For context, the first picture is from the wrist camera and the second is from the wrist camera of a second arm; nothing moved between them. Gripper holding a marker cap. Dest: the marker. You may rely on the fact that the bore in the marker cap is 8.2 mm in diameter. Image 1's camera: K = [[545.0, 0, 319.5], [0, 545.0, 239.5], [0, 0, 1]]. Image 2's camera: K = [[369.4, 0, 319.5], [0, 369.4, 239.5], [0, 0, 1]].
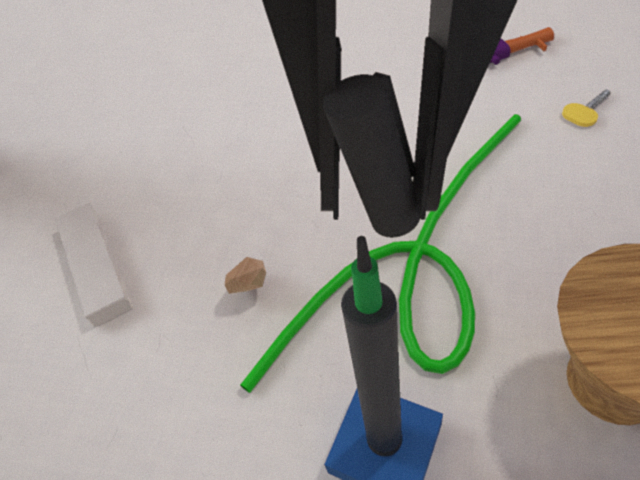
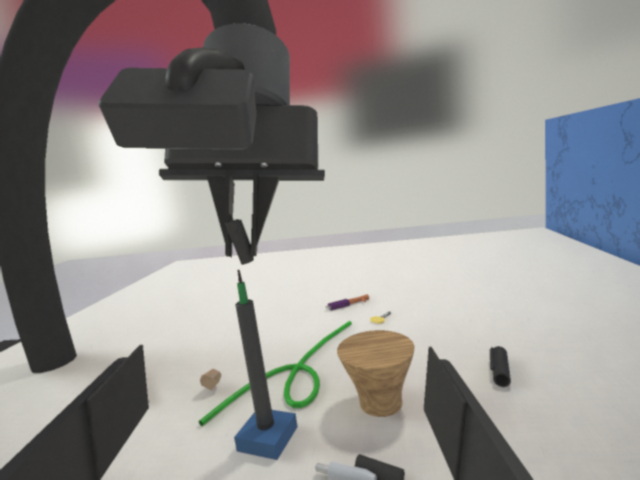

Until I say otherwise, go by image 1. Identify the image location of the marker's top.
(361, 239)

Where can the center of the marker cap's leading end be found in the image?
(395, 217)

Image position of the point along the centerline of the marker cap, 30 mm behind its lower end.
(358, 109)

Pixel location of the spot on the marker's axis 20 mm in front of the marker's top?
(353, 173)

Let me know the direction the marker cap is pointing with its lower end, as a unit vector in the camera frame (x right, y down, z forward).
[0.31, 0.56, 0.76]

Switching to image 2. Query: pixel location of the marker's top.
(238, 269)

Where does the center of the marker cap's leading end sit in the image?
(247, 262)

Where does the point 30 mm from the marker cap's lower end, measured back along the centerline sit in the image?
(233, 224)

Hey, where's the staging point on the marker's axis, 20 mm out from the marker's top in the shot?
(233, 243)

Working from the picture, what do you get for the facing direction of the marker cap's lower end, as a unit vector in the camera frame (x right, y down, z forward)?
[0.31, 0.93, 0.22]

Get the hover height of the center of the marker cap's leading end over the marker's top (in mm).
4.5 mm

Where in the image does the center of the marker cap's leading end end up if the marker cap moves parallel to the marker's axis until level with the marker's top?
(248, 267)

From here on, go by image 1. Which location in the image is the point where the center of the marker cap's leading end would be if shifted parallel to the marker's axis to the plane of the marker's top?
(396, 231)

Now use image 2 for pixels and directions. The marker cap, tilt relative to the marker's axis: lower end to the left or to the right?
Right

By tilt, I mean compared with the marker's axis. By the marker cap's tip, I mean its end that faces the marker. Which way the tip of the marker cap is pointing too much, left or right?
It points too much to the right.

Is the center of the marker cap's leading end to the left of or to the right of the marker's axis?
Right

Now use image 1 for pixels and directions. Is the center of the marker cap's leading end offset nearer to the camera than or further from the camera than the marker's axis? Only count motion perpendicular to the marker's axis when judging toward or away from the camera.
Further

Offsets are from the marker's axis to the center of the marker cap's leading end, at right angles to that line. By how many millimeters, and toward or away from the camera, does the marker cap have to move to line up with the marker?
1.4 mm toward the camera.
